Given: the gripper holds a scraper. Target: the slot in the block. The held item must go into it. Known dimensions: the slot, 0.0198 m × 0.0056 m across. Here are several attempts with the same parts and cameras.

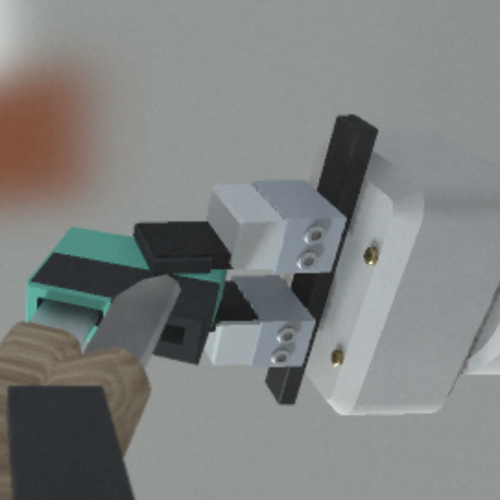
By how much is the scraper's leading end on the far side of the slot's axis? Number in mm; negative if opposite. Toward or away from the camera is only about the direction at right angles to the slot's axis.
-15.8

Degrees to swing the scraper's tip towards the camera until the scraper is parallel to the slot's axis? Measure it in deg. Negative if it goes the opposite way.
0

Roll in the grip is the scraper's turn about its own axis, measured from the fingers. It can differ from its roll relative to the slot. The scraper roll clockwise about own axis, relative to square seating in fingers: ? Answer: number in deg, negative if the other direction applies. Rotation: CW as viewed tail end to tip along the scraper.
-28

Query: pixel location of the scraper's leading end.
(154, 279)

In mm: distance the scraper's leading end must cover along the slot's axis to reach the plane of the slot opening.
1.6 mm

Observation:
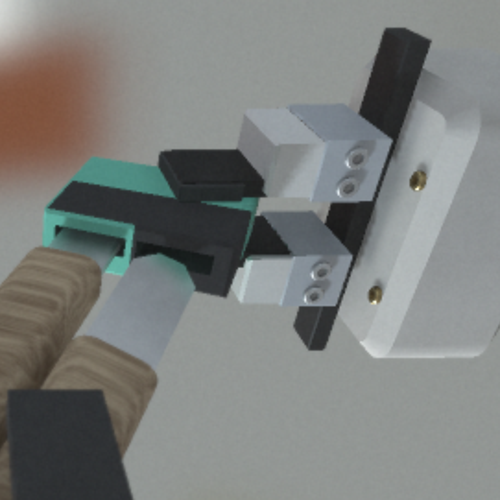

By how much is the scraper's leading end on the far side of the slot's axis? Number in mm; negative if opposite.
-0.3

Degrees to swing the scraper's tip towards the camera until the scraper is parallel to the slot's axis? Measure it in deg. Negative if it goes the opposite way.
-3

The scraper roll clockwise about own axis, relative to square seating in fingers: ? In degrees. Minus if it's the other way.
15

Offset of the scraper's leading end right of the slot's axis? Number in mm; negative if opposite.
-0.1

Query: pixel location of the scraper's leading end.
(171, 260)

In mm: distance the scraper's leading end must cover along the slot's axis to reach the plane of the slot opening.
2.3 mm

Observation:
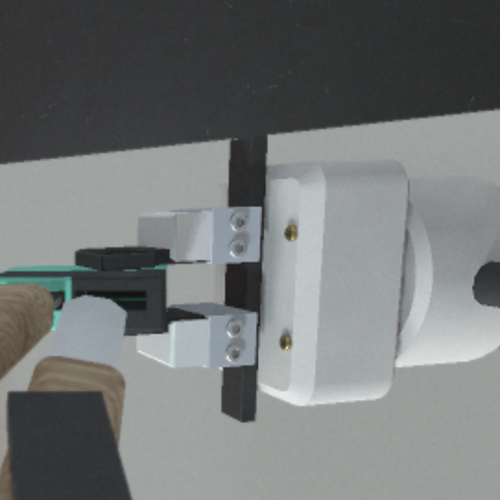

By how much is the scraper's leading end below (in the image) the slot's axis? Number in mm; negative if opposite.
-1.2

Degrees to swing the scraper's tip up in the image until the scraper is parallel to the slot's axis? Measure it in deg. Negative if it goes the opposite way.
-16

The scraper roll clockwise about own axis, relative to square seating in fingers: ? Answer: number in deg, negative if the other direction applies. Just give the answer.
2

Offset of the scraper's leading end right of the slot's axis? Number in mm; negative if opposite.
-3.0

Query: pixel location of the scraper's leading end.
(97, 299)

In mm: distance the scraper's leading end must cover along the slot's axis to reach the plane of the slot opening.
Can't tell exactly when looking along the axis: about 0 to 11 mm. A side view would help.

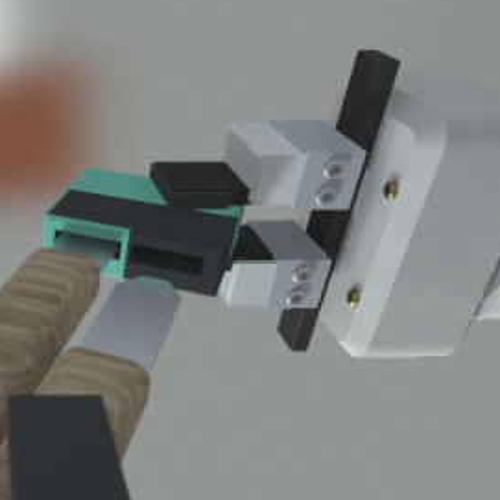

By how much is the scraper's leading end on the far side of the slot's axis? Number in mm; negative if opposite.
0.0

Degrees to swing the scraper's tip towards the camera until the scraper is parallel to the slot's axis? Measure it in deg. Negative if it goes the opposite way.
0

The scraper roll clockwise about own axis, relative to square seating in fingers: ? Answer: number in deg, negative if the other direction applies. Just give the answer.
0

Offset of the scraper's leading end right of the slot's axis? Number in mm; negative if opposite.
0.0

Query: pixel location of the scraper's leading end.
(155, 280)

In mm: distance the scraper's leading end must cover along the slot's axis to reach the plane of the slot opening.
12.7 mm

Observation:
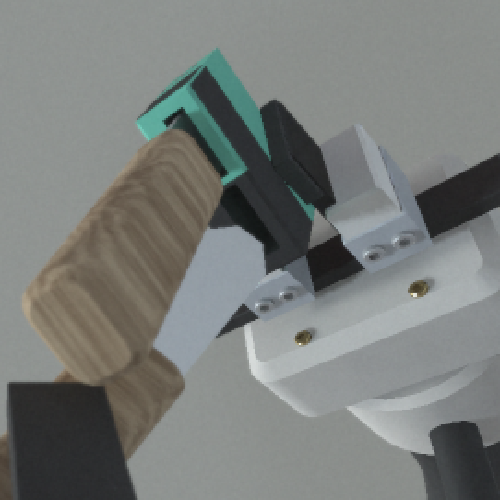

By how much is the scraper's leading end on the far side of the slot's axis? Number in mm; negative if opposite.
-1.9

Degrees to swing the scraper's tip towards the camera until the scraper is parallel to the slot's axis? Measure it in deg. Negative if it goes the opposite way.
-15

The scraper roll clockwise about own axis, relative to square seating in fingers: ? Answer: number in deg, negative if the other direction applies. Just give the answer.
25

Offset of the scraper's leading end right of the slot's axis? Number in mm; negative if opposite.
1.3

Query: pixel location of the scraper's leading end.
(249, 236)

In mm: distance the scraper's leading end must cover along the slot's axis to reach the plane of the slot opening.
12.5 mm

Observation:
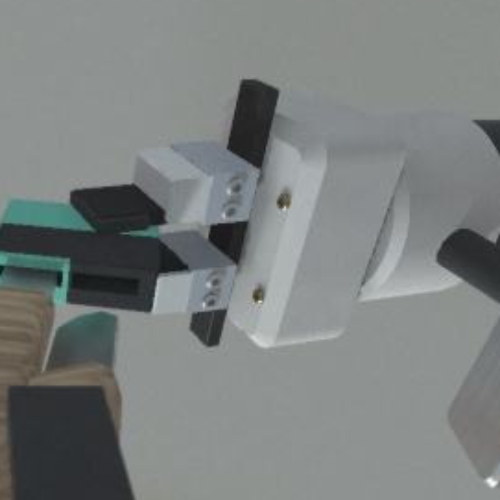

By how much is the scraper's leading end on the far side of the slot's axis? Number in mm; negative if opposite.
0.0

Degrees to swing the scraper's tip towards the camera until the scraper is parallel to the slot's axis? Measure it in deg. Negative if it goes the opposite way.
10

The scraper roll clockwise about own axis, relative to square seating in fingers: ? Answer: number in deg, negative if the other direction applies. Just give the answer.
-20

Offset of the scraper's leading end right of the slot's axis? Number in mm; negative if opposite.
-2.9

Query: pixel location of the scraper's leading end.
(89, 315)

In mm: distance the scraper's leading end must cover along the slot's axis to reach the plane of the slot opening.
19.2 mm

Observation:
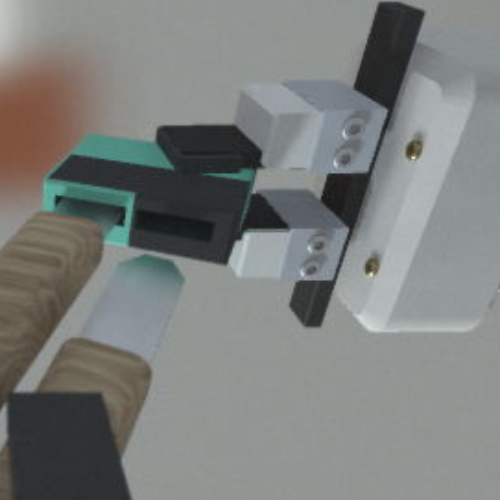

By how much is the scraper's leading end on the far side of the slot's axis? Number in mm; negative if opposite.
6.7

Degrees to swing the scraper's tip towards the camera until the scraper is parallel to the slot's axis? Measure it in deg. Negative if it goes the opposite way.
-4

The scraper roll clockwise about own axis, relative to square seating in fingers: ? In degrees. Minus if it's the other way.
4

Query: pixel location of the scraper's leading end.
(158, 259)

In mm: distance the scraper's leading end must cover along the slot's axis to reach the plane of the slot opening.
7.0 mm

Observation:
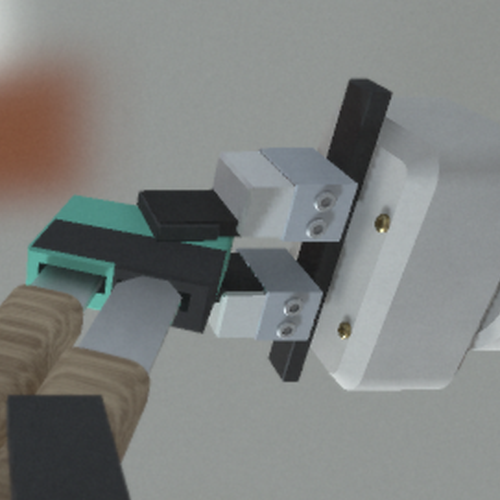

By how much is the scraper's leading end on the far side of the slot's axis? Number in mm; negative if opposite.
-5.4

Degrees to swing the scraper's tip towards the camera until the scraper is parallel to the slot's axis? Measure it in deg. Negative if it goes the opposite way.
0

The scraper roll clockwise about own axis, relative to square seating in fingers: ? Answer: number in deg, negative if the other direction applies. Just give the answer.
0

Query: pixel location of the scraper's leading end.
(155, 280)

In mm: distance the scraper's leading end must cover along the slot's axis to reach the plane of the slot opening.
1.6 mm
